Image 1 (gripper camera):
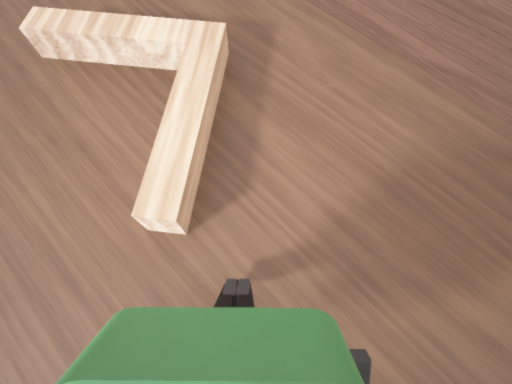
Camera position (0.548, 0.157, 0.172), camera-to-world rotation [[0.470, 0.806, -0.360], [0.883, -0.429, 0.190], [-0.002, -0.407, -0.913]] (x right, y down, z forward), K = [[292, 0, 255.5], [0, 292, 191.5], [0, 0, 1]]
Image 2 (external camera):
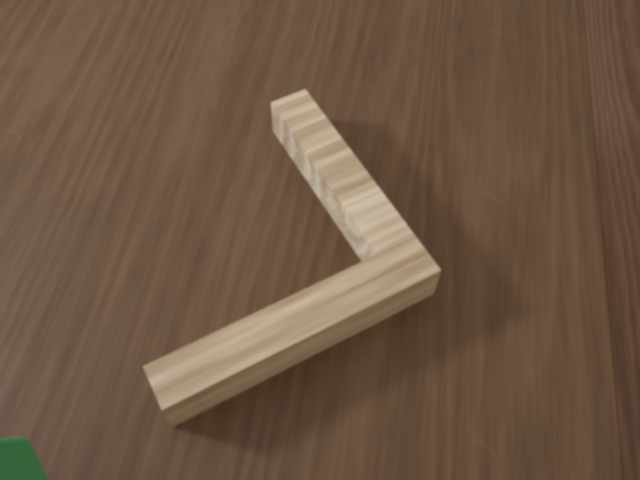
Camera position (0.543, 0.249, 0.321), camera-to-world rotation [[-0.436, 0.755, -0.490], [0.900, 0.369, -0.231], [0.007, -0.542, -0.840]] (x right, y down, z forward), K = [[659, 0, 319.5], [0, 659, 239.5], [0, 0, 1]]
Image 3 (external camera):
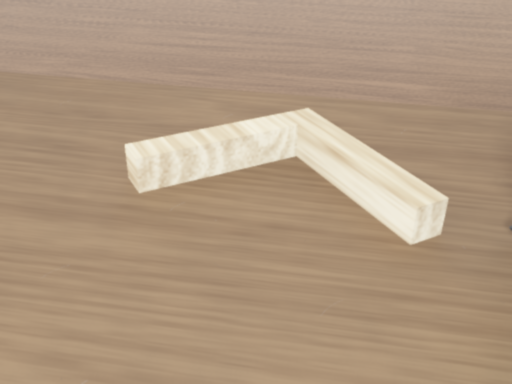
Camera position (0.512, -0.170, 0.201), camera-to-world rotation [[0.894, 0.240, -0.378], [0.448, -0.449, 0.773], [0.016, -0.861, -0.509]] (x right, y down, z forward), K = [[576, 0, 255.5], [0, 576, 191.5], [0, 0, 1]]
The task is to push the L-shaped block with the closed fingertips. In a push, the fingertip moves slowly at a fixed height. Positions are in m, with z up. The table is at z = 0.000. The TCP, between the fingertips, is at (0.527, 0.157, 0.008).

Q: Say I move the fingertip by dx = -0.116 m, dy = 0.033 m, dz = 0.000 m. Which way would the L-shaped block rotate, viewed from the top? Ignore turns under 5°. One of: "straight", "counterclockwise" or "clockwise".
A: straight
